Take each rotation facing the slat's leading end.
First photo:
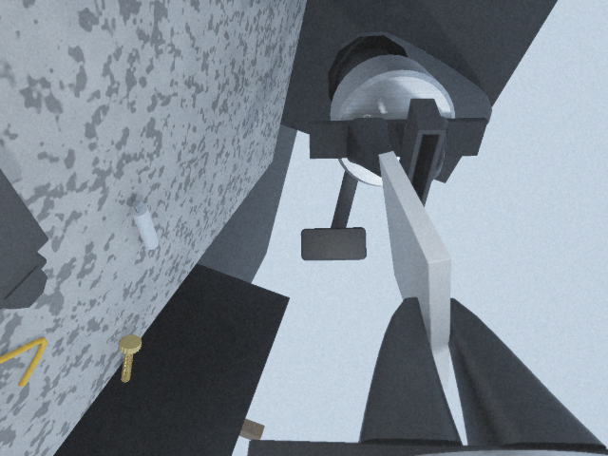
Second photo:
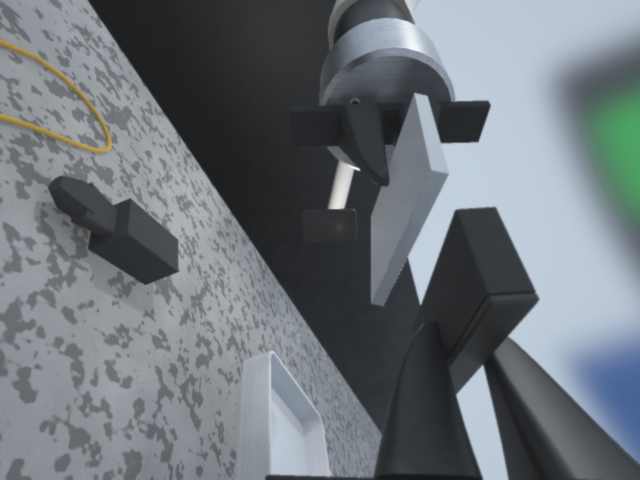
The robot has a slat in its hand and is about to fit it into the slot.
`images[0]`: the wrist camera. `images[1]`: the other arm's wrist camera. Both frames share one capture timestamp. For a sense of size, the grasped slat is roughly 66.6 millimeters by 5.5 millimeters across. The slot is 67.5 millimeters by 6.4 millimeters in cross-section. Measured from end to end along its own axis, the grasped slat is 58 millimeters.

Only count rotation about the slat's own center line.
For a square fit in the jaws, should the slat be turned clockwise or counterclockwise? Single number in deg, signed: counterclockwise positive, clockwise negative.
+12
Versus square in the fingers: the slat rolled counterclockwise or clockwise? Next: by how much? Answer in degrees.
12° clockwise
